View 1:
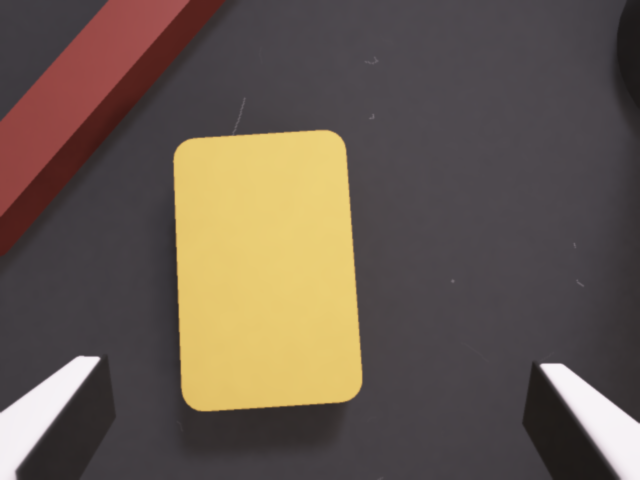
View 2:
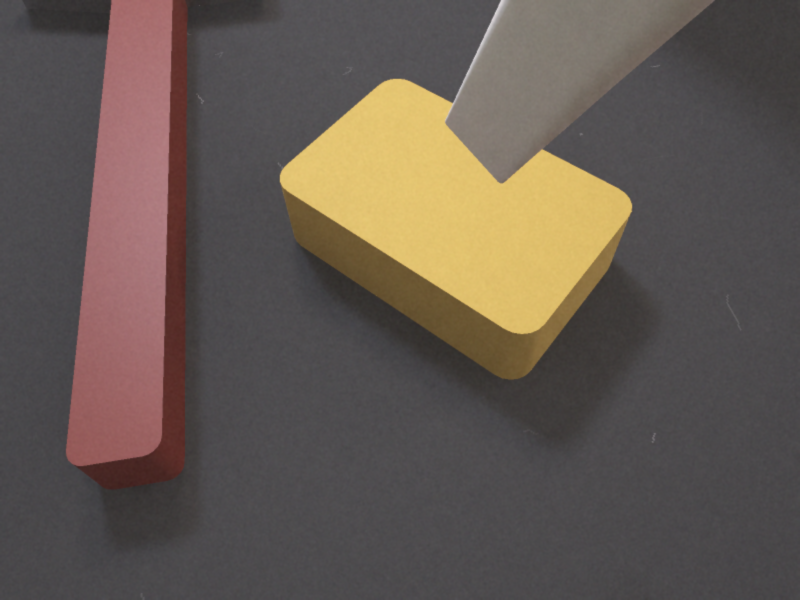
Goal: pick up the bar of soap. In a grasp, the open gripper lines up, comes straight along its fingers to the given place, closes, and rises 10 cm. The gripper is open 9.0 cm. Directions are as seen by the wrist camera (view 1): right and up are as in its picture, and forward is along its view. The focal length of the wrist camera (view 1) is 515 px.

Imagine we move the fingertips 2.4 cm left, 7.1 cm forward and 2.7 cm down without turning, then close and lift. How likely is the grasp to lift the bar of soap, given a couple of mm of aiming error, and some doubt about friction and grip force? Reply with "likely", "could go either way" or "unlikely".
unlikely
